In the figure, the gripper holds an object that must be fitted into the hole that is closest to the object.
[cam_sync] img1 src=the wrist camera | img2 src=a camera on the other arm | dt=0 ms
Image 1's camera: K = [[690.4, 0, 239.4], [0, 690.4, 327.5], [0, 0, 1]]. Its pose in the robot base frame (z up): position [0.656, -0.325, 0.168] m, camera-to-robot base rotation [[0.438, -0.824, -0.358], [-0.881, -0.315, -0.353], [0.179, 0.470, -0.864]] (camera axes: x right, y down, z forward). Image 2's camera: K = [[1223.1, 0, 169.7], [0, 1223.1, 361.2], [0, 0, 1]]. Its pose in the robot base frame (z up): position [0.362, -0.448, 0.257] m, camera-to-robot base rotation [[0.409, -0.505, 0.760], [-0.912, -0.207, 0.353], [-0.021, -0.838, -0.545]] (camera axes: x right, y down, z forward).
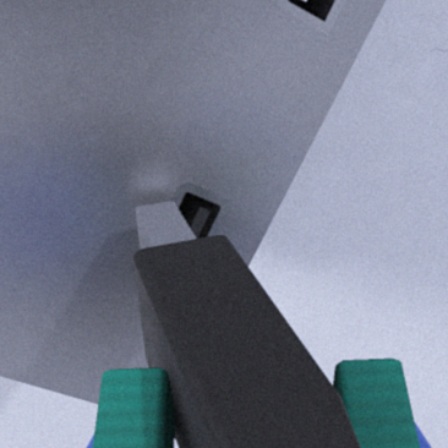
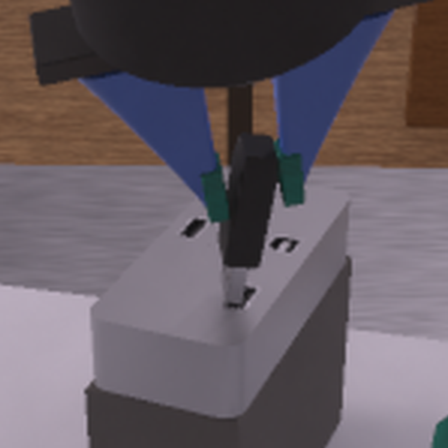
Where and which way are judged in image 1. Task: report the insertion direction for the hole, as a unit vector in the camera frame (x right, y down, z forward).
[-0.18, -0.47, 0.86]
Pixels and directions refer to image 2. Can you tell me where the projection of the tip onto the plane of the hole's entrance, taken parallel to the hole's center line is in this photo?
(230, 297)
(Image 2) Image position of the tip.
(231, 290)
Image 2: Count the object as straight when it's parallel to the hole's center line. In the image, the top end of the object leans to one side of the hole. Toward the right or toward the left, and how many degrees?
Toward the right, 8.8°
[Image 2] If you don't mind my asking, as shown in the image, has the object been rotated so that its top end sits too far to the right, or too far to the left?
Its top end sits 8.8° too far to the right.
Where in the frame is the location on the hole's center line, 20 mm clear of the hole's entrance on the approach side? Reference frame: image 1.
(205, 319)
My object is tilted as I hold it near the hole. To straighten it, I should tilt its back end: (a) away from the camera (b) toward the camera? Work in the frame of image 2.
a
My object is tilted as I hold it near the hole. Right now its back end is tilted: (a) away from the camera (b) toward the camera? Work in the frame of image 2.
b
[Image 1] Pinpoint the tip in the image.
(159, 250)
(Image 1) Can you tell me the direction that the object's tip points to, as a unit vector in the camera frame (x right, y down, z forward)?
[-0.32, -0.53, 0.79]
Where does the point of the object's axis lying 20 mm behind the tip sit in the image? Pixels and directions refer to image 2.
(243, 228)
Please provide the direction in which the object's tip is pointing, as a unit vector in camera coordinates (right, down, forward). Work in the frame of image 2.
[-0.13, 0.78, 0.61]
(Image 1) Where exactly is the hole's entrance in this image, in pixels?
(183, 243)
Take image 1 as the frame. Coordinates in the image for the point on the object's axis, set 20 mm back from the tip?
(207, 343)
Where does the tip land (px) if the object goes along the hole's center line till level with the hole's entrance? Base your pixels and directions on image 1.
(157, 243)
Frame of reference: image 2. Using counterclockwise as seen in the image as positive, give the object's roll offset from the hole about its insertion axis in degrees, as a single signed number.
29.6
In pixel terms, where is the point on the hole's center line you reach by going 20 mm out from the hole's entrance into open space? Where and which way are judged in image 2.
(243, 231)
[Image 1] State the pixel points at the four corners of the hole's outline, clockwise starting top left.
(186, 190), (221, 205), (180, 292), (145, 279)
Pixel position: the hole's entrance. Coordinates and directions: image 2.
(242, 297)
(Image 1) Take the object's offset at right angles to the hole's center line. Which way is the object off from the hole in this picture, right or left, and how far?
Left, 3 mm
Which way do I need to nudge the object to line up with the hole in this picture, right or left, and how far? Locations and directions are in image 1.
Right, 3 mm
